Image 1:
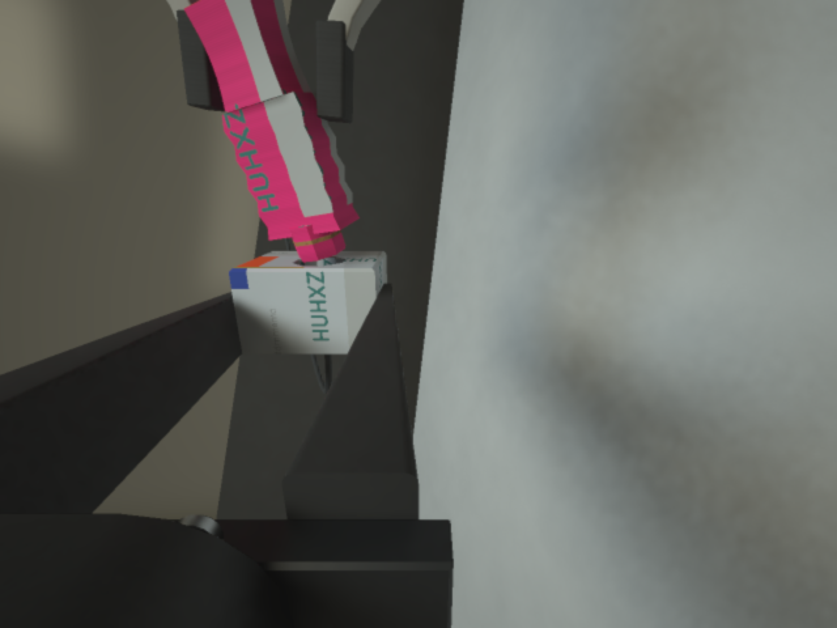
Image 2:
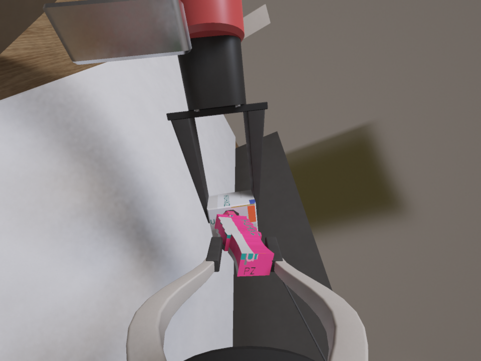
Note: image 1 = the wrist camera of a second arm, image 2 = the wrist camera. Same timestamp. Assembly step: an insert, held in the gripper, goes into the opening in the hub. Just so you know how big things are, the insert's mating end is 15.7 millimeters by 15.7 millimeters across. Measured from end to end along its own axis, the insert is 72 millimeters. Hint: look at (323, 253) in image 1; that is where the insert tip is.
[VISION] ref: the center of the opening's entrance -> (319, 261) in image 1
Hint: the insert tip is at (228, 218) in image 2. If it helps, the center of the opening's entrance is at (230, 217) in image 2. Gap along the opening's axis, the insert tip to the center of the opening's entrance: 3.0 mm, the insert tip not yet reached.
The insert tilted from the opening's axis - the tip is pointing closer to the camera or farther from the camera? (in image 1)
Farther

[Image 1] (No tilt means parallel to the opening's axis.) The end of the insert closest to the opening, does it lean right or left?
It leans right.

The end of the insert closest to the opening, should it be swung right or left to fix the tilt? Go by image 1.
It should be swung left.
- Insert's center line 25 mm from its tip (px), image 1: (297, 181)
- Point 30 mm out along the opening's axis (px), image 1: (311, 172)
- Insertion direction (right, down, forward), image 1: [0.00, 0.95, 0.31]
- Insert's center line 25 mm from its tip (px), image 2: (235, 229)
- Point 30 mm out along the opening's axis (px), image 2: (232, 237)
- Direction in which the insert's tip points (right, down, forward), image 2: [-0.29, -0.19, 0.94]
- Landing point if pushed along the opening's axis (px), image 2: (228, 216)
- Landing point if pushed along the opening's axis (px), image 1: (323, 261)
